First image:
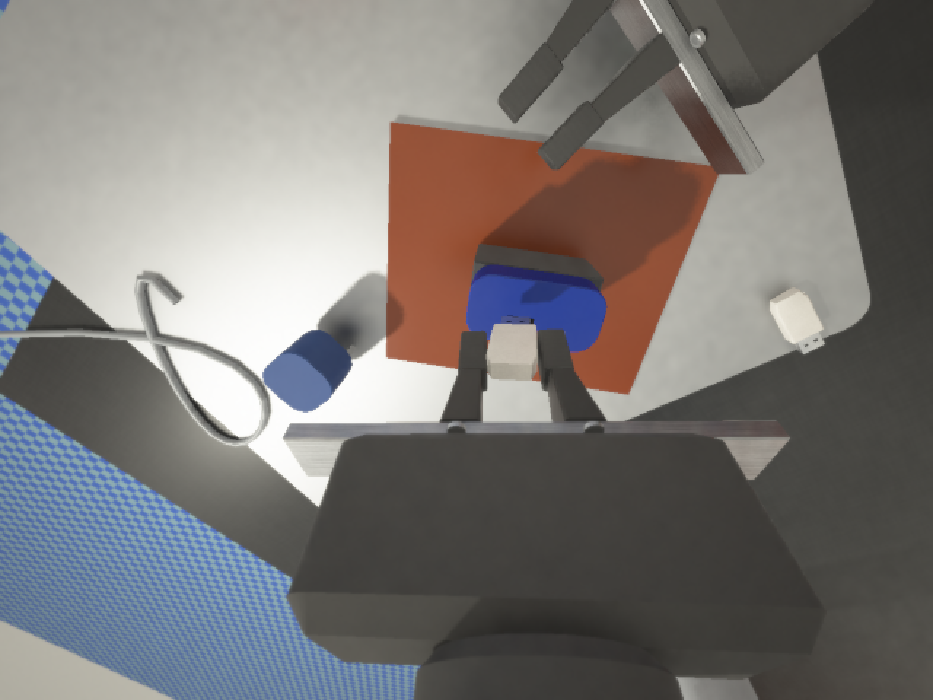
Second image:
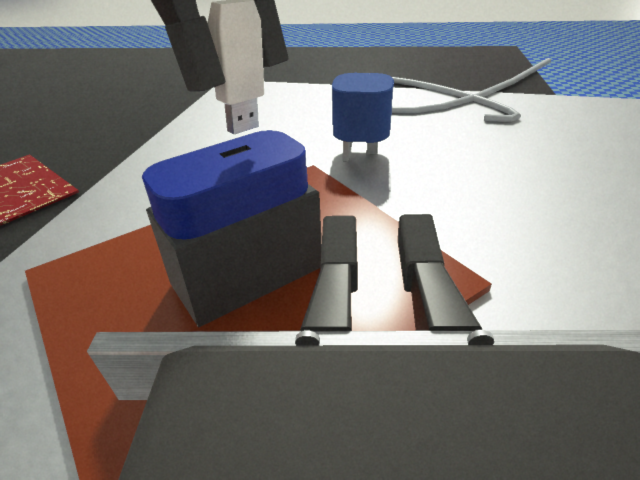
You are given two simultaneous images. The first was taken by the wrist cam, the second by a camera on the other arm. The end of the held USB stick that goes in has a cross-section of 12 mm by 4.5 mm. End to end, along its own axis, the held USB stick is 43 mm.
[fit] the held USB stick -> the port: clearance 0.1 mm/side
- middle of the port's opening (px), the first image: [520, 322]
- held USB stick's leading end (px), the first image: [515, 321]
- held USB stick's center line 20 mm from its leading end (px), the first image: [513, 341]
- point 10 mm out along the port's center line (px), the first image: [521, 330]
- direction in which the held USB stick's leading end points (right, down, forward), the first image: [0.16, -0.45, 0.88]
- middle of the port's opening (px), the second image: [235, 151]
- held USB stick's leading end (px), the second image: [243, 129]
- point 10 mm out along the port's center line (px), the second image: [231, 127]
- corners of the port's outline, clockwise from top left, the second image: [218, 153], [246, 144], [251, 149], [223, 158]
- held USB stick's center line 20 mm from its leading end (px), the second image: [238, 75]
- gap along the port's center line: 9.8 mm
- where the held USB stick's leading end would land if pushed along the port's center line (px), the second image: [246, 152]
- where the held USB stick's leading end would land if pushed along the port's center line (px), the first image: [515, 313]
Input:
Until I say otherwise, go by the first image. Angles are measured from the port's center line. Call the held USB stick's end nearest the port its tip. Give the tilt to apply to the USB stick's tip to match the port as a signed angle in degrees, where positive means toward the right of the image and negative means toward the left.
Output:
-4°
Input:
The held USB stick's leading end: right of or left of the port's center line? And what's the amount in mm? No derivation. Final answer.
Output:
1.8 mm left
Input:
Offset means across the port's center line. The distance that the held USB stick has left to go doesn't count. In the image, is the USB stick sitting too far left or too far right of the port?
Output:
Left
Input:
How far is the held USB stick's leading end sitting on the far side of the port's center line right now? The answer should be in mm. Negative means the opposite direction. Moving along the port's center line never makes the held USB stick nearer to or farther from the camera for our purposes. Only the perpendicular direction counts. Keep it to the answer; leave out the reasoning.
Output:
-4.6
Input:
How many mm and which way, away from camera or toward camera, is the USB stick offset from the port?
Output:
4.6 mm toward the camera.
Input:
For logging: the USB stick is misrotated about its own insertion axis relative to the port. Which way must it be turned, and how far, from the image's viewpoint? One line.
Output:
clockwise 10 degrees
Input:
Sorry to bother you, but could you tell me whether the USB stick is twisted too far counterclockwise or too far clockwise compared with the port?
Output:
Counterclockwise
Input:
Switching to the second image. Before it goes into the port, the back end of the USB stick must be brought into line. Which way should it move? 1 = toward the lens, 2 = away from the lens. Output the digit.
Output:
1
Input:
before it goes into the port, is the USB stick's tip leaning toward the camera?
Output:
yes
